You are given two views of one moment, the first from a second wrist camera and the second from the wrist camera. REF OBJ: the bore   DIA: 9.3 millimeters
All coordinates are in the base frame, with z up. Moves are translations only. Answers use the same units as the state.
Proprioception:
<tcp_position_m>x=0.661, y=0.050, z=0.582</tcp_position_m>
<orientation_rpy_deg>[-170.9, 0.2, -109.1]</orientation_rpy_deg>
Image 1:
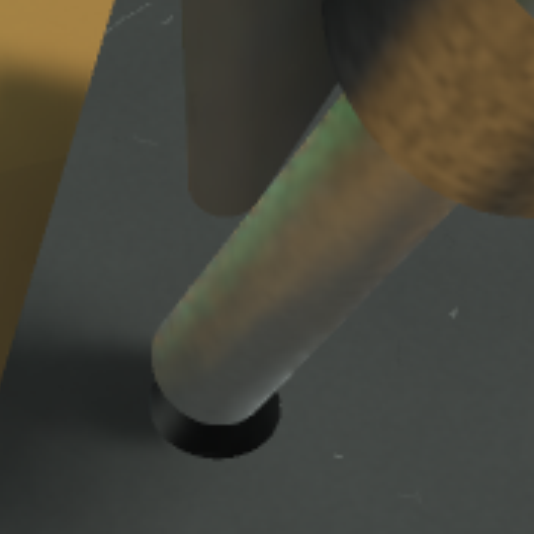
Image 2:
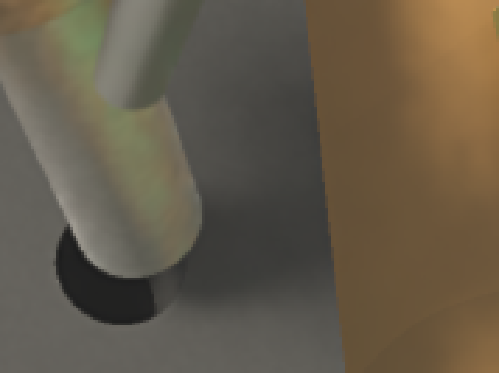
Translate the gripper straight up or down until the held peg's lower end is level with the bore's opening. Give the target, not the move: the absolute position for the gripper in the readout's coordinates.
x=0.661, y=0.050, z=0.576
